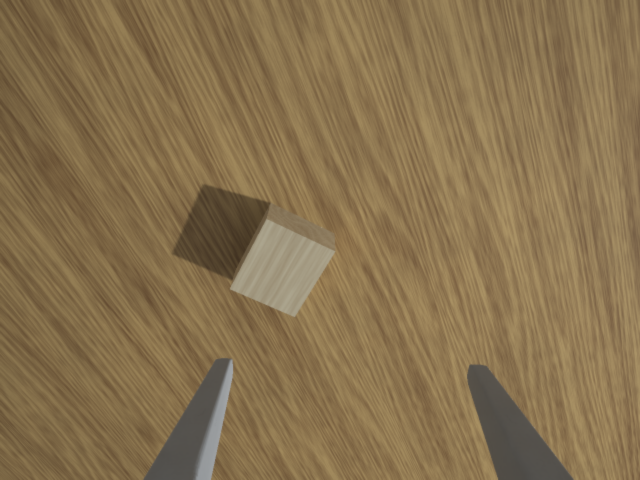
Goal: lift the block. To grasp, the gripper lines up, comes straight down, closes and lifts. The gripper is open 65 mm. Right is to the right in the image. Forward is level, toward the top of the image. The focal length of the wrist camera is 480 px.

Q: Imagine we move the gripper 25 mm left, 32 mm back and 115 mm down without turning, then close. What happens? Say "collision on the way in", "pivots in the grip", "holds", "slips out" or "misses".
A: holds

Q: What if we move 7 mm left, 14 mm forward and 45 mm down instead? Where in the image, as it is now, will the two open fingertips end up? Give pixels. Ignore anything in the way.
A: [231, 243] and [418, 248]

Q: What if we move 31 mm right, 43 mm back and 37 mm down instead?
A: [339, 385] and [507, 390]
